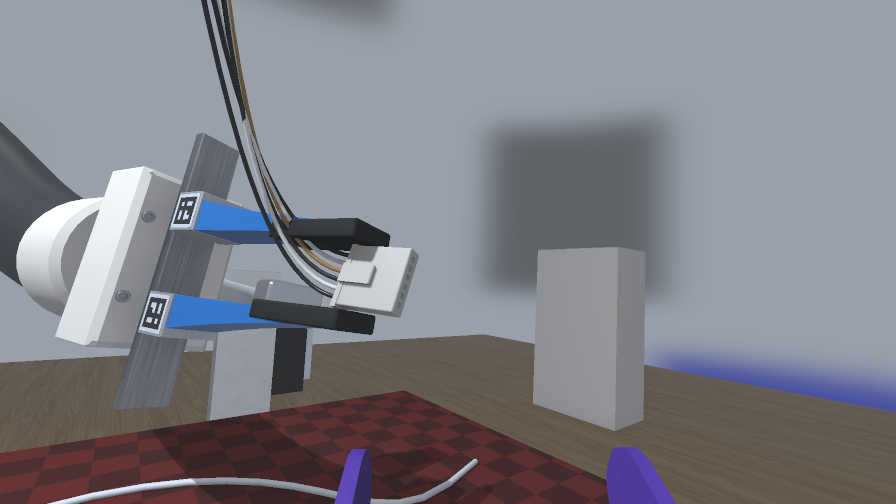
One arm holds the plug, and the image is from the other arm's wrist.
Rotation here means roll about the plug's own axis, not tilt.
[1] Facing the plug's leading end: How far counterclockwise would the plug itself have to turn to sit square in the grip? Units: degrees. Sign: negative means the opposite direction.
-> 11.7
